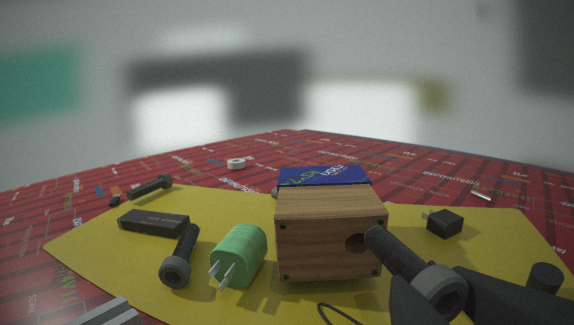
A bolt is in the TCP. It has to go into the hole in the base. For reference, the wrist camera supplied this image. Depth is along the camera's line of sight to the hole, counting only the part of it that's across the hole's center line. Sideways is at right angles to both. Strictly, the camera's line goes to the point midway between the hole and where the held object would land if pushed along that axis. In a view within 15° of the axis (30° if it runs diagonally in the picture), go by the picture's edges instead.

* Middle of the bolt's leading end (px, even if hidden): x=375, y=236
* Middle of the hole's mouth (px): x=357, y=244
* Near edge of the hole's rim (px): x=353, y=234
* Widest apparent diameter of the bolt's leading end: 23 px
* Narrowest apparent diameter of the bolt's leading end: 19 px
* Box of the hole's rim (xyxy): [344, 233, 370, 255]
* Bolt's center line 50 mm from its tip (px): x=413, y=273
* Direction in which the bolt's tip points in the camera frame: [-0.08, -0.11, 0.99]
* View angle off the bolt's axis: 31°
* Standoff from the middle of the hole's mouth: 7.2 mm
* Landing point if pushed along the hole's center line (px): x=372, y=230
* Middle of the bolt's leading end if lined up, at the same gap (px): x=359, y=250
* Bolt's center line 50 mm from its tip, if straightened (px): x=398, y=288

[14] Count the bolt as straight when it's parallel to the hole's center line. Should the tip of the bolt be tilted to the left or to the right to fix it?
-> The tip should be tilted to the right.

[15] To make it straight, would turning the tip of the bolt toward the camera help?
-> Yes

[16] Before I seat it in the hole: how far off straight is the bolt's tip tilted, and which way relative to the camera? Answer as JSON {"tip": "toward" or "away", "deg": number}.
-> {"tip": "away", "deg": 5}

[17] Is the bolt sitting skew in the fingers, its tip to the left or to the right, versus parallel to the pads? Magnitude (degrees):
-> Left, 7°

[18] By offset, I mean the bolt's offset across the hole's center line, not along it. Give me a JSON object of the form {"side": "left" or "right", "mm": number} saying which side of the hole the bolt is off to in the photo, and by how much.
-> {"side": "right", "mm": 12.3}

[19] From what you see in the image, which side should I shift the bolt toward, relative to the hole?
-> The left

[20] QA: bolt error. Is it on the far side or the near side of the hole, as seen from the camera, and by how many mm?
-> Near side, 5.1 mm

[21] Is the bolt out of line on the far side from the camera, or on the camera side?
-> On the camera side, 5.1 mm.
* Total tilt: 11°
